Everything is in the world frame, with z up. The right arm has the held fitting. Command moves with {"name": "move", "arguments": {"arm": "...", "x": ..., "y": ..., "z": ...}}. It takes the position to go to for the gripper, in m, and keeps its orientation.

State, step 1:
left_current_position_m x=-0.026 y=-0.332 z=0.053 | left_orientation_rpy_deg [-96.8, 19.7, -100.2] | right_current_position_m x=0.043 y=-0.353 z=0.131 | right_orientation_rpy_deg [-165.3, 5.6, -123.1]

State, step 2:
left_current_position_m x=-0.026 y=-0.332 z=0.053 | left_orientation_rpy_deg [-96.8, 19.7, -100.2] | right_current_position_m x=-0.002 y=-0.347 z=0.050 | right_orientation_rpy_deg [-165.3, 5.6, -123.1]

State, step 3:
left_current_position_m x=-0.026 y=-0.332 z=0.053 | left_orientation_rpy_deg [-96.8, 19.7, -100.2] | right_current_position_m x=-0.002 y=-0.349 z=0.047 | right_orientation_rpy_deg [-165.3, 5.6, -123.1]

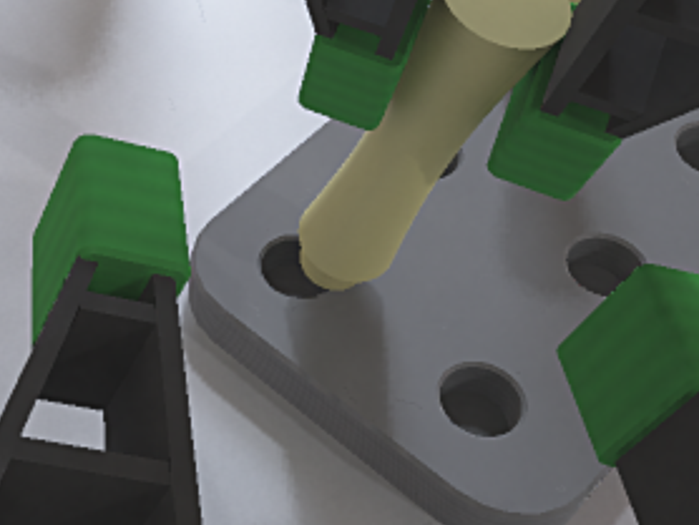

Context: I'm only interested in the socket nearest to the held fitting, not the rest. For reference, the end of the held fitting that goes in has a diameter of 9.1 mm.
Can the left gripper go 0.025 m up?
{"name": "move", "arguments": {"arm": "left", "x": -0.026, "y": -0.332, "z": 0.078}}
